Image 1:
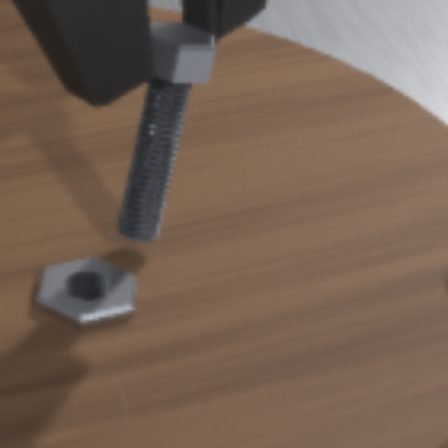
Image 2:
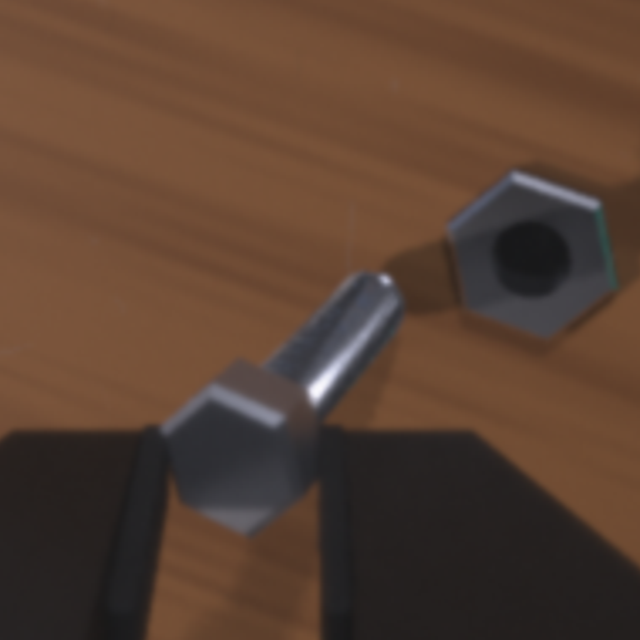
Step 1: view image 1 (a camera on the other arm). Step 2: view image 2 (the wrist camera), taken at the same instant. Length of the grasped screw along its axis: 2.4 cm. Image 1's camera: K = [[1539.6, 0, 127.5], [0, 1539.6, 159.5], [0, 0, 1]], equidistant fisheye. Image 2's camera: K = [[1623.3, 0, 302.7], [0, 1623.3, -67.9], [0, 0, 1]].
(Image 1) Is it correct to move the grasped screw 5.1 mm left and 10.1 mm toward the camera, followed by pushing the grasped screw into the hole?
No. Tilt the grasped screw's tail end 8° left and 8° toward the camera, pivoting on its tip. Then make that move, and guide it straight in.
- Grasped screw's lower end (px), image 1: (136,233)
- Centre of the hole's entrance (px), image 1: (87,285)
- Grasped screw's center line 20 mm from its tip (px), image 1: (172,70)
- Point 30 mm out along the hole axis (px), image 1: (99,37)
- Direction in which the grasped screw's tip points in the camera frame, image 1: [-0.19, 0.90, 0.38]
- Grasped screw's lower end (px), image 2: (372,305)
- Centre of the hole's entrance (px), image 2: (530,259)
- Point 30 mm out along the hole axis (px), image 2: (505,473)
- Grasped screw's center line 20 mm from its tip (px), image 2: (259,430)
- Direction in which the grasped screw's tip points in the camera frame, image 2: [0.36, -0.15, 0.92]
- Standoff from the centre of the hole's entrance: 0.6 mm
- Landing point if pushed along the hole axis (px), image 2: (373,301)
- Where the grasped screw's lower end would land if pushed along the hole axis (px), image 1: (136,237)

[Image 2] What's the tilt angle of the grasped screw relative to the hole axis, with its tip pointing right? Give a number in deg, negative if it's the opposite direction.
+11

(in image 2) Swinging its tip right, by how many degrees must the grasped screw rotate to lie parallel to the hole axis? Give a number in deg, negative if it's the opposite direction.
-11
